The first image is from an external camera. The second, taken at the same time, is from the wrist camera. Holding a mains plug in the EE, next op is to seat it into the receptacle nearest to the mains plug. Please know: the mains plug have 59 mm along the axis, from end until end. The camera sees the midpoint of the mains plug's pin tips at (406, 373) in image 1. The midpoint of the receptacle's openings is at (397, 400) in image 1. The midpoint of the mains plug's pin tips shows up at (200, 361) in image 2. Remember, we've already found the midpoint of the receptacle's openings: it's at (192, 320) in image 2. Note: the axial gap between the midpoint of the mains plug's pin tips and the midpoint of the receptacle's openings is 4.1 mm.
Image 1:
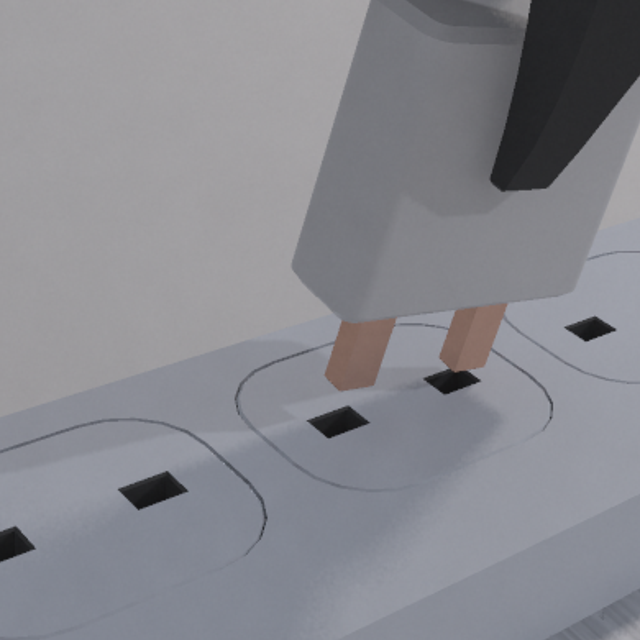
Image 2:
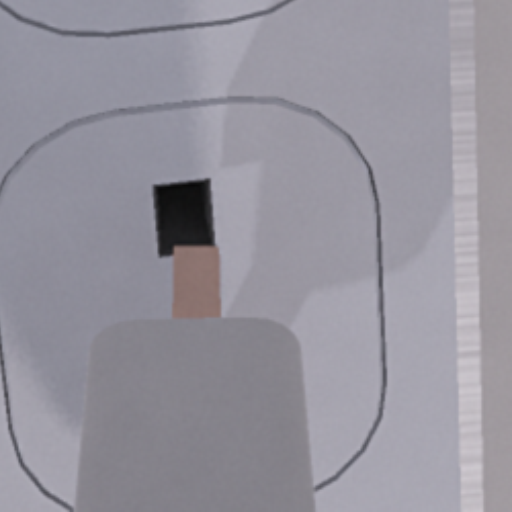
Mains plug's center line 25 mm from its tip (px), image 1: (456, 230)
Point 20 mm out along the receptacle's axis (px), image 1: (411, 284)
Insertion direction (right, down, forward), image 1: [-0.13, 0.89, 0.45]
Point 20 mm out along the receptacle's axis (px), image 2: (215, 478)
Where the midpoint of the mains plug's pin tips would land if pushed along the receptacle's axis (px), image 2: (196, 332)
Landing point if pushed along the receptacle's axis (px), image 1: (403, 396)
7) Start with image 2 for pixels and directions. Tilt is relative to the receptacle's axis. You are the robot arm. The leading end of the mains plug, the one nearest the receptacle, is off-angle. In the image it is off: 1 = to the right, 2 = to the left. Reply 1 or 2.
1
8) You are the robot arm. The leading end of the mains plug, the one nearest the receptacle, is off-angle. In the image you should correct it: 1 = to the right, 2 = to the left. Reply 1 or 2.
2
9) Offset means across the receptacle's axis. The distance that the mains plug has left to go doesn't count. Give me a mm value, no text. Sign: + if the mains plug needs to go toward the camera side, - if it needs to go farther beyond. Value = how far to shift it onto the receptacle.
1.4
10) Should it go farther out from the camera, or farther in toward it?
Farther in toward the camera, 1.4 mm.
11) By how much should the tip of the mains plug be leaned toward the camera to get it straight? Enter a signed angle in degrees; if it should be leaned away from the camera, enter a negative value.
-8°
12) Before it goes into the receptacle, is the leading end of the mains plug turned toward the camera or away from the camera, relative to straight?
toward
